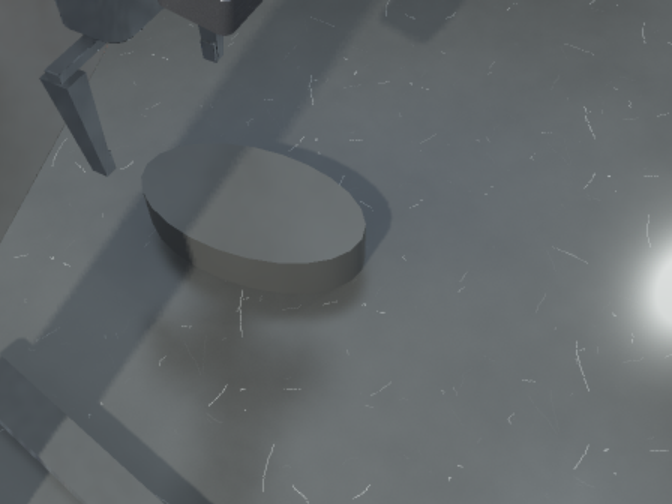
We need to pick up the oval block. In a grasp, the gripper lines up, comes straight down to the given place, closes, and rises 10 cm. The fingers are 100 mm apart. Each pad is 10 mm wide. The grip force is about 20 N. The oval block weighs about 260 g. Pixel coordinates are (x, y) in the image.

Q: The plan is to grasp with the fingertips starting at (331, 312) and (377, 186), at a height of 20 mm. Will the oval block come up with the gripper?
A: No
